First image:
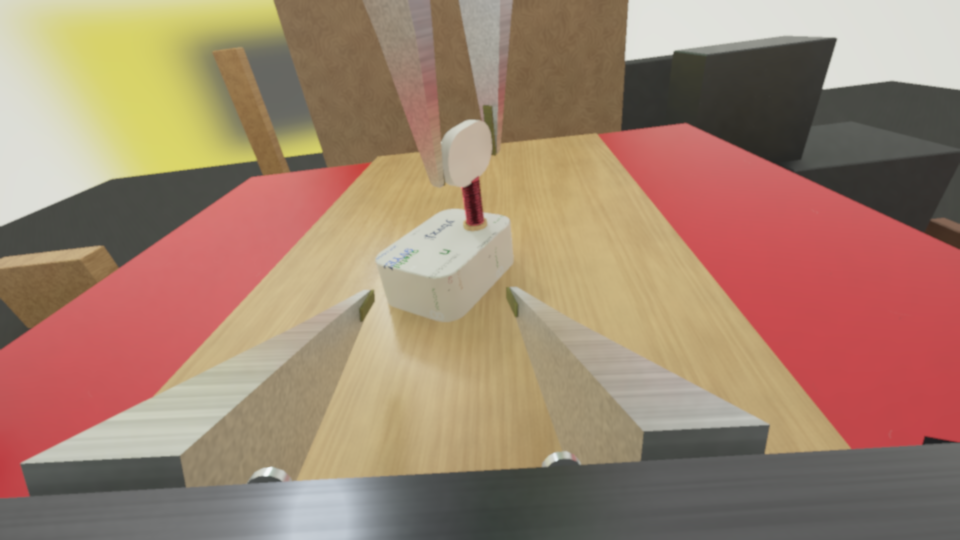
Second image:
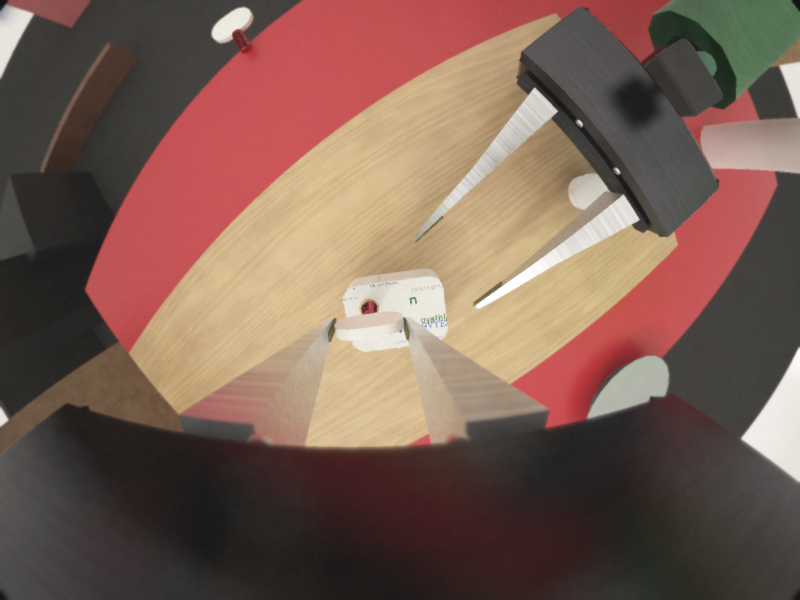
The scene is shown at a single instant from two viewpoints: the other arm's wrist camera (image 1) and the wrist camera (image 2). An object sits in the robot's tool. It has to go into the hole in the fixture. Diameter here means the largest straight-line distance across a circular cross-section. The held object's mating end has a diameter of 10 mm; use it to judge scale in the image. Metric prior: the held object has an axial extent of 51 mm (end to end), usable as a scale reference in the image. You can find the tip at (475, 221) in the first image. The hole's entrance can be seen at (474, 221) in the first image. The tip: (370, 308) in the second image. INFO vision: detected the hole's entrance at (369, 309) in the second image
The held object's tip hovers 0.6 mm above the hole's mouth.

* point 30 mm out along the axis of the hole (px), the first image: (467, 167)
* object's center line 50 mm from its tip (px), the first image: (463, 128)
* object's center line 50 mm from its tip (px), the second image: (368, 332)
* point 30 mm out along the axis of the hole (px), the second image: (365, 326)
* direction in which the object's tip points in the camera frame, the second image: [-0.08, -0.22, 0.97]
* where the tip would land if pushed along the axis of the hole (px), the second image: (370, 307)
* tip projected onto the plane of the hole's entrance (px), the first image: (475, 222)
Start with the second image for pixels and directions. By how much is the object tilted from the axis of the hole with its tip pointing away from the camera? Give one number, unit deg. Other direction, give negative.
4.8
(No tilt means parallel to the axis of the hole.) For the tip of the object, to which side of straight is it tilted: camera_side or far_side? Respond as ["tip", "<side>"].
["tip", "far_side"]
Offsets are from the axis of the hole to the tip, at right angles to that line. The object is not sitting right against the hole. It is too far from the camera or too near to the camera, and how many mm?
Too near to the camera, by 1.3 mm.
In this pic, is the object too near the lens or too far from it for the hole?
Too near
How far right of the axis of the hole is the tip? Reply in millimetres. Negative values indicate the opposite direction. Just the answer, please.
0.5
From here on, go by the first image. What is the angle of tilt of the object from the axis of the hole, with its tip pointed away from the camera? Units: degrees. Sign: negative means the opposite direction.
5.4
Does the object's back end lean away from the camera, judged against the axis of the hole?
no
